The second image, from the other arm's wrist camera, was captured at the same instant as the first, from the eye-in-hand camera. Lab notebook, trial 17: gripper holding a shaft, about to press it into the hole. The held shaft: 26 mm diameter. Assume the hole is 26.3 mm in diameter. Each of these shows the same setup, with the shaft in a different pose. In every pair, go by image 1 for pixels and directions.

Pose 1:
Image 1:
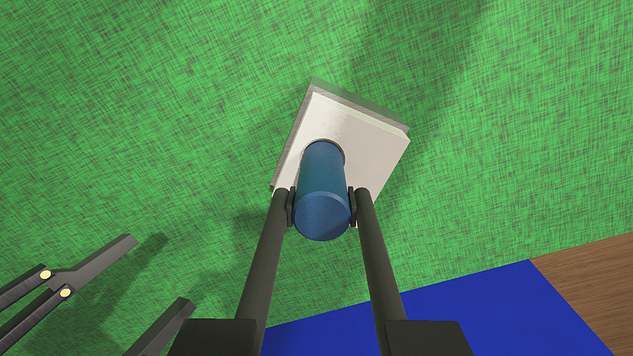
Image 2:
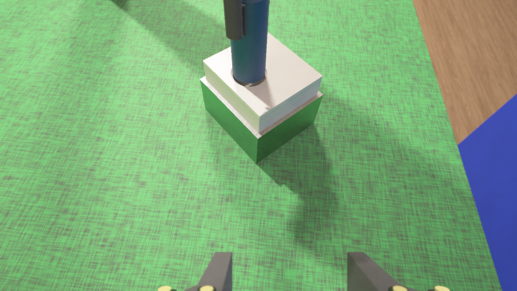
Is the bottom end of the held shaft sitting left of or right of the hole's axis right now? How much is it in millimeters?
0 mm

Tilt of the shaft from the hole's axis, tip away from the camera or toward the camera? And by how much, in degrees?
Away, 1°

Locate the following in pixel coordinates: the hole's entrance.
(322, 160)

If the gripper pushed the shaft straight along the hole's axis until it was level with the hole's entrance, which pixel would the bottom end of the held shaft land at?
(322, 160)

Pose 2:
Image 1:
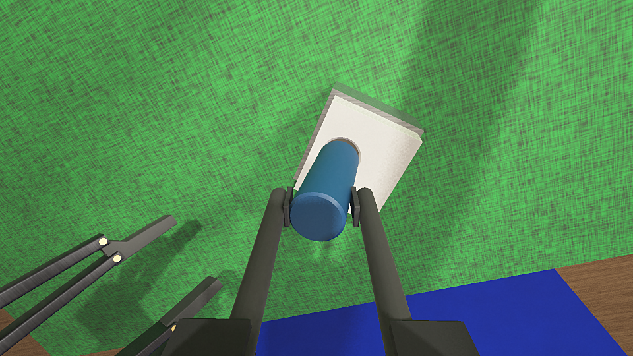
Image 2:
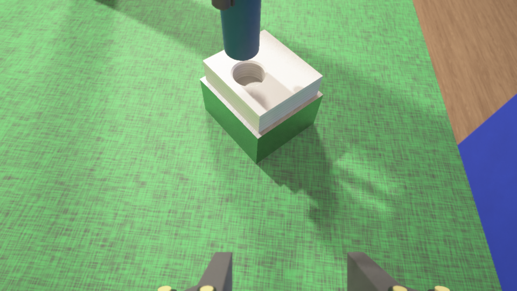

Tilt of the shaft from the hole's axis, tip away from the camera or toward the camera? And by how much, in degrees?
Toward, 2°

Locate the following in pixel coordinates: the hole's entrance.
(340, 157)

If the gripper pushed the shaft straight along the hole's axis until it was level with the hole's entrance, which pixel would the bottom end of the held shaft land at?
(340, 148)
